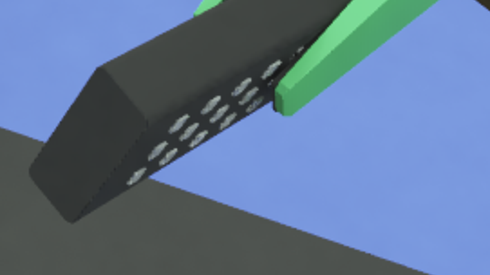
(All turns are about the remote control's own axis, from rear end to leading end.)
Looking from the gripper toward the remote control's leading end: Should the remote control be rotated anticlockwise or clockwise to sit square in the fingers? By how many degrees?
14 degrees clockwise
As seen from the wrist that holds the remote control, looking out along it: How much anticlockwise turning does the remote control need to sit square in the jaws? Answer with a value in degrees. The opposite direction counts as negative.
-14
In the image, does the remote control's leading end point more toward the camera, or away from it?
toward
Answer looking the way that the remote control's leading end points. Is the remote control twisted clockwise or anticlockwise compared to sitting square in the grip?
anticlockwise
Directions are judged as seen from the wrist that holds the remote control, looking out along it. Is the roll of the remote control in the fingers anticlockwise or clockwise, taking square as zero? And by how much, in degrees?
14 degrees anticlockwise
